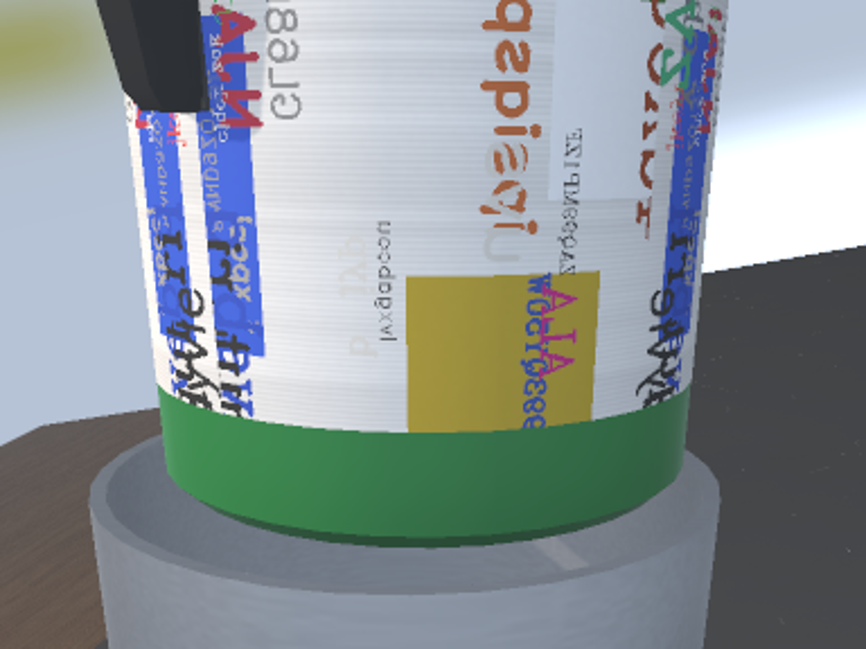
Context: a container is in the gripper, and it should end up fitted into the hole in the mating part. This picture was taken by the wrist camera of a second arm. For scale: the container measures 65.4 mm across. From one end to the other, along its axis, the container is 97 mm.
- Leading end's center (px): (426, 458)
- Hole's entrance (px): (409, 467)
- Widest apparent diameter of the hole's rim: 593 px
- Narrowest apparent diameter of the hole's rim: 186 px
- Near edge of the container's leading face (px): (429, 548)
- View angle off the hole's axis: 72.5 degrees
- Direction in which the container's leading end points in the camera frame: [-0.01, 0.93, 0.38]
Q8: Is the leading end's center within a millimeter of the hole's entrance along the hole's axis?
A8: Yes
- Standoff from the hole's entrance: 0 mm
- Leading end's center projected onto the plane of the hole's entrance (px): (426, 461)
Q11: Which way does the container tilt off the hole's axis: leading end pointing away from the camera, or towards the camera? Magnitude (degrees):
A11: Away, 0.3 degrees
